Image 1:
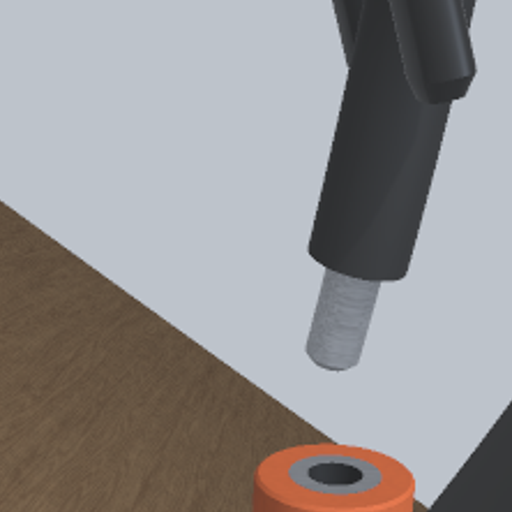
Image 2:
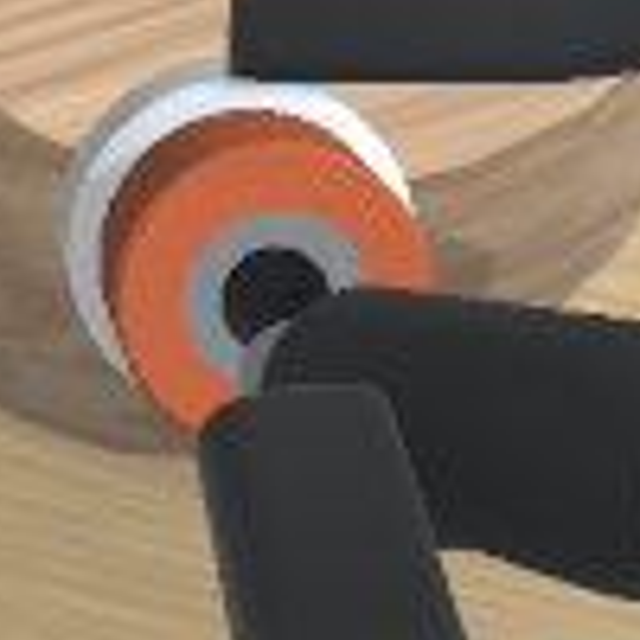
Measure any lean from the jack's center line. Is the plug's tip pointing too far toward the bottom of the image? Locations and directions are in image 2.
Yes
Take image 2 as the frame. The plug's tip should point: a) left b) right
b
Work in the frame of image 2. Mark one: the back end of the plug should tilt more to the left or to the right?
left
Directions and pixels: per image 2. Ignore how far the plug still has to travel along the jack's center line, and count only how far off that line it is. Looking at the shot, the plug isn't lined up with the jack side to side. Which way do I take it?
Right
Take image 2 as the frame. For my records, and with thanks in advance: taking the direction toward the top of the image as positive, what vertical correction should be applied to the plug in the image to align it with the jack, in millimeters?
+1.2 mm
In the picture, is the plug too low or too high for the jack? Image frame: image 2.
It's too low in the picture.
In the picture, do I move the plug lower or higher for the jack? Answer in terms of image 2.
Move it higher in the picture.
